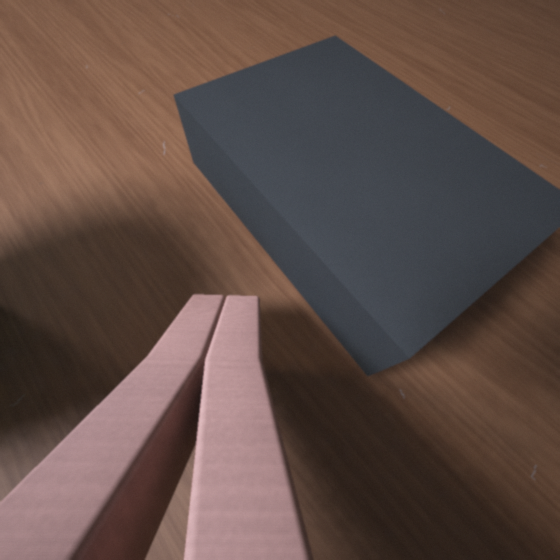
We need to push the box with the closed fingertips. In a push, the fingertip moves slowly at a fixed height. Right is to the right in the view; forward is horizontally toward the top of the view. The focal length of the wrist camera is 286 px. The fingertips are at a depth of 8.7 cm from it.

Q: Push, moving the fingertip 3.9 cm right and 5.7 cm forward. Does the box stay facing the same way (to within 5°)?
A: Yes

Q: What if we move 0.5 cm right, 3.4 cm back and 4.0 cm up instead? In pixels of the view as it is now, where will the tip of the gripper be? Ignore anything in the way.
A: [207, 480]
